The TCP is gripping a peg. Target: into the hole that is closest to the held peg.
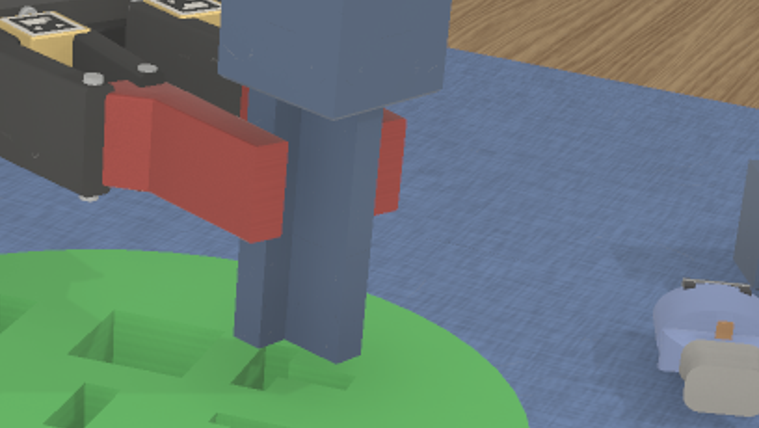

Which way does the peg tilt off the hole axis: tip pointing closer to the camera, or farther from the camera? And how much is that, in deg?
1° farther
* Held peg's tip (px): (309, 341)
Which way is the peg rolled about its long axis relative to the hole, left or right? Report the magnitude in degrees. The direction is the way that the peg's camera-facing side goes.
26° left
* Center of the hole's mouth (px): (299, 373)
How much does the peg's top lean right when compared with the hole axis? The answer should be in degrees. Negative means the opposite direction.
1
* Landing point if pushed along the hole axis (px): (307, 371)
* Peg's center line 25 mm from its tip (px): (317, 243)
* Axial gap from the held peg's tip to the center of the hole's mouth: 8 mm
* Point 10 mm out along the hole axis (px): (302, 334)
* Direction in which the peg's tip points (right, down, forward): [-0.09, 0.89, 0.45]
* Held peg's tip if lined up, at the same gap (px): (301, 342)
